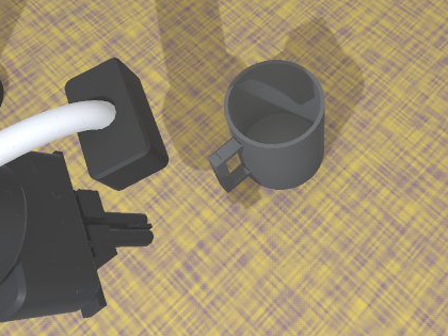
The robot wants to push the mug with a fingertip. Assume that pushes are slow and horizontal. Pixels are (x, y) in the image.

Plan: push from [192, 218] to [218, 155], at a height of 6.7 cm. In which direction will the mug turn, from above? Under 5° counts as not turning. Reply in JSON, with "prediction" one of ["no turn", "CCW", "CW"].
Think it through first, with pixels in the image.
In the image, it goes mostly up.
The center of mass is at [274, 135]. Projected to the push's height, it's at [271, 122].
The push's line passes left of the center of mass.
Pushing up, left of the center of mass, turns it clockwise.
Answer: {"prediction": "CW"}
